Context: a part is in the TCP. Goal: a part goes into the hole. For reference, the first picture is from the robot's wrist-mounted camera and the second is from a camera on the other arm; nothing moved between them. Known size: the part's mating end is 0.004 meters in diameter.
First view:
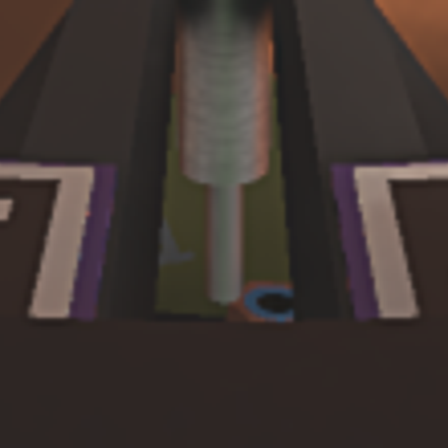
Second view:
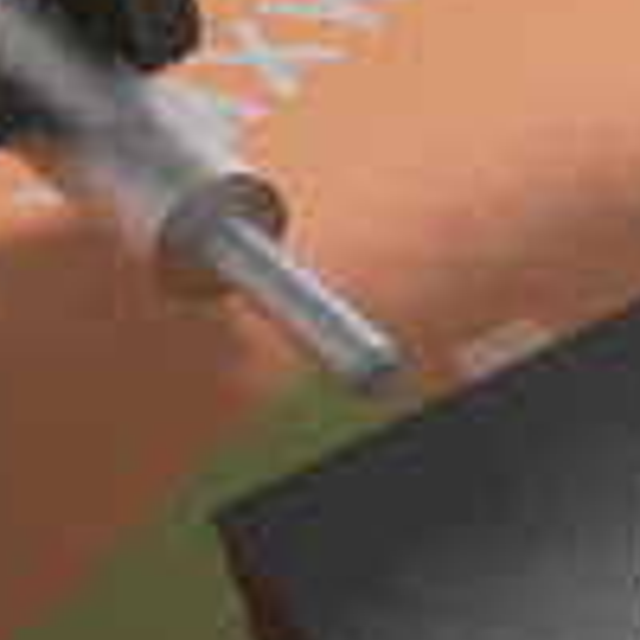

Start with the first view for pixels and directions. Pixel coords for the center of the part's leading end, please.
[224, 297]
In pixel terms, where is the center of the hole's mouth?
[275, 303]
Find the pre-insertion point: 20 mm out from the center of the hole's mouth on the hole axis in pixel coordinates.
[297, 158]
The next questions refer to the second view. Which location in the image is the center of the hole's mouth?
[498, 387]
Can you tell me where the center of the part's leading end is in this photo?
[381, 377]
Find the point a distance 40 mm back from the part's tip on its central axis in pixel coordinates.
[48, 89]
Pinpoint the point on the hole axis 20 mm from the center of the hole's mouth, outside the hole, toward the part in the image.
[346, 225]
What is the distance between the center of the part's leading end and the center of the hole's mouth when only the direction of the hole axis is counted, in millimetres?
2.5 mm
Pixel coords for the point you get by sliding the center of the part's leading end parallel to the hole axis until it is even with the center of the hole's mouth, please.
[401, 399]
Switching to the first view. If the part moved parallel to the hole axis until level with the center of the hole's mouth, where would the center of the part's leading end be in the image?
[221, 314]
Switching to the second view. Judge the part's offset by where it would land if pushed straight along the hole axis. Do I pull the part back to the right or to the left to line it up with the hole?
right
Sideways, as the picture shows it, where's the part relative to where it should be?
Too far left
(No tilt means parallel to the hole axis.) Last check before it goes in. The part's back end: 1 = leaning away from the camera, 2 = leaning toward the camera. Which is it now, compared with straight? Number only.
2
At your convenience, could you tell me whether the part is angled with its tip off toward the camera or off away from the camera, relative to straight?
Away
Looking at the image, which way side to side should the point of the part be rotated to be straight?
Left
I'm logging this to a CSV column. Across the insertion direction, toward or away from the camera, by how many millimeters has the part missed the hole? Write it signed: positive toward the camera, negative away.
4.9
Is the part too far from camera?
No
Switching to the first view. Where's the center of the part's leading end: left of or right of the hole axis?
Left
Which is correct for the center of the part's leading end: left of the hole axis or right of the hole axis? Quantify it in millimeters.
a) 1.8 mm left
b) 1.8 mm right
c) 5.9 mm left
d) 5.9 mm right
c
